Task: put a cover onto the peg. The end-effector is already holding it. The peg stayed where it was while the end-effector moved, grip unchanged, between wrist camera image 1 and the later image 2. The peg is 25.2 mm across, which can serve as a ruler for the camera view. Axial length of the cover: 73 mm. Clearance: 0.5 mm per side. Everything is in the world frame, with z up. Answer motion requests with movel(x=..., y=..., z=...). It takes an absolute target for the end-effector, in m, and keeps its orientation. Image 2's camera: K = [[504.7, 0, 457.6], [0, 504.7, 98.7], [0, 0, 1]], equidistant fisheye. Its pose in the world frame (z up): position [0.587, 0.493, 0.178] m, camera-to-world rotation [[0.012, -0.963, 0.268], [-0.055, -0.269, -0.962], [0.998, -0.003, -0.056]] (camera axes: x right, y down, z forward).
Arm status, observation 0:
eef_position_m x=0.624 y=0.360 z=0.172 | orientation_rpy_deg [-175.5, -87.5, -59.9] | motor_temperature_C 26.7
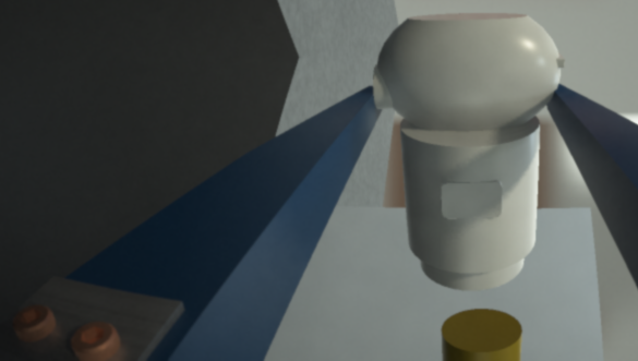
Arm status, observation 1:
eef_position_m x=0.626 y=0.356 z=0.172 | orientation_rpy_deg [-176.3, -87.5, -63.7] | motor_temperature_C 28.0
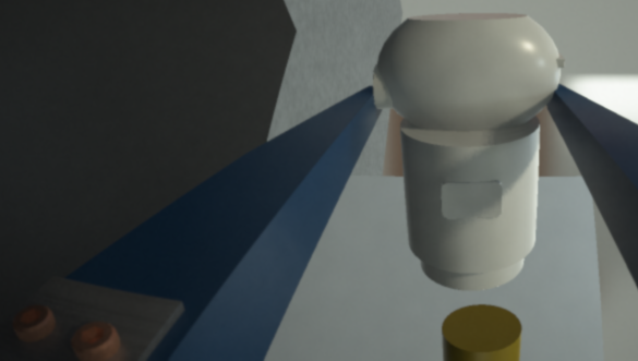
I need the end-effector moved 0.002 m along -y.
movel(x=0.626, y=0.354, z=0.172)

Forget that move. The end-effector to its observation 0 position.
movel(x=0.624, y=0.360, z=0.172)

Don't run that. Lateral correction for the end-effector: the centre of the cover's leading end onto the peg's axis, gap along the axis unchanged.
movel(x=0.623, y=0.361, z=0.175)
